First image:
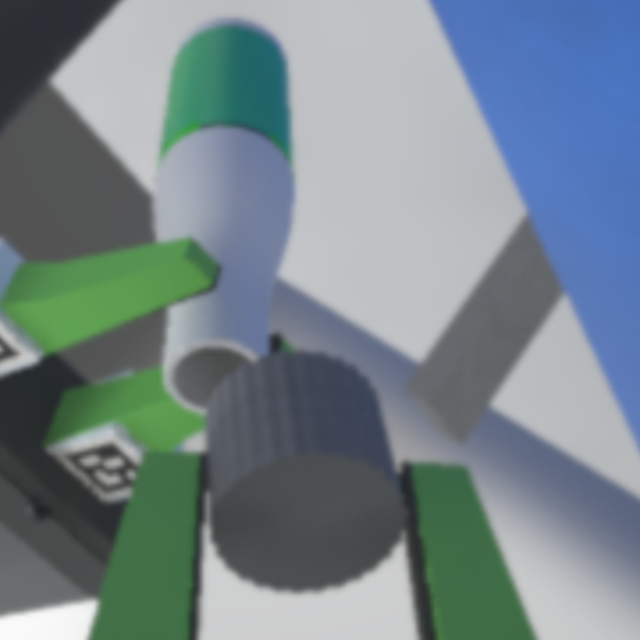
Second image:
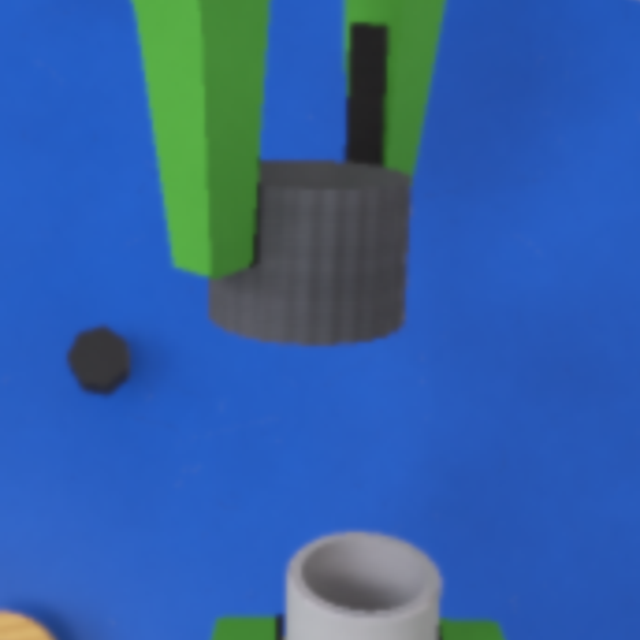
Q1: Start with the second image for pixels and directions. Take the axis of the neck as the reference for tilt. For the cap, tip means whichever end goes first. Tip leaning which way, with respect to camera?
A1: Toward the camera.
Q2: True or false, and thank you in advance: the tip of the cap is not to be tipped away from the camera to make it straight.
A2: False
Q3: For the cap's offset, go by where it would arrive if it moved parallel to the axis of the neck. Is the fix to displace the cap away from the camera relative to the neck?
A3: No
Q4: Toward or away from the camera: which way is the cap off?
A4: Away from the camera
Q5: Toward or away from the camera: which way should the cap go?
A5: Toward the camera
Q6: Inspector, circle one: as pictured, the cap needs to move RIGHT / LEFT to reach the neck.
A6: Right
